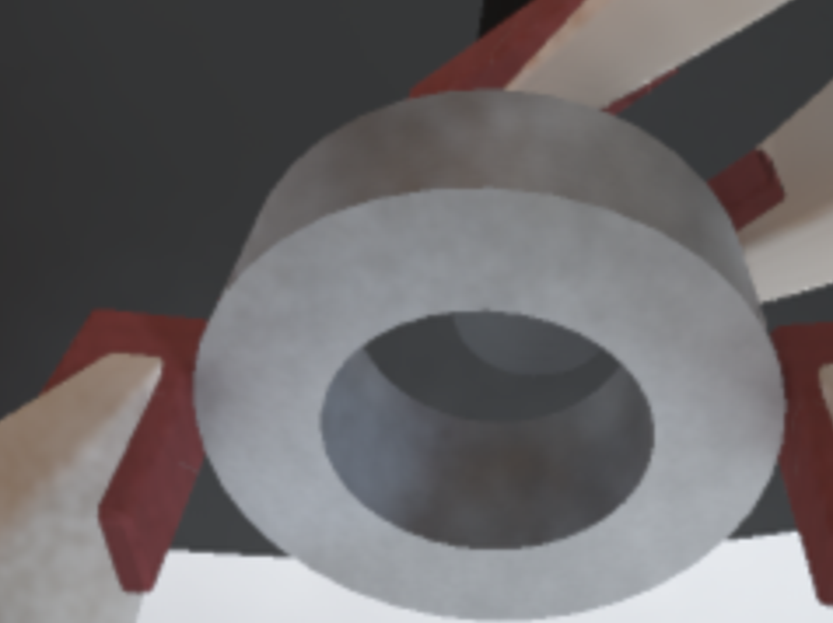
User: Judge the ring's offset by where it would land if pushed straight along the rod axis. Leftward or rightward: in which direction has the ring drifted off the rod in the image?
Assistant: Leftward

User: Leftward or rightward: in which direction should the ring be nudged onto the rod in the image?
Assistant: Rightward

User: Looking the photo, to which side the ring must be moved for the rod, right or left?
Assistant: Right
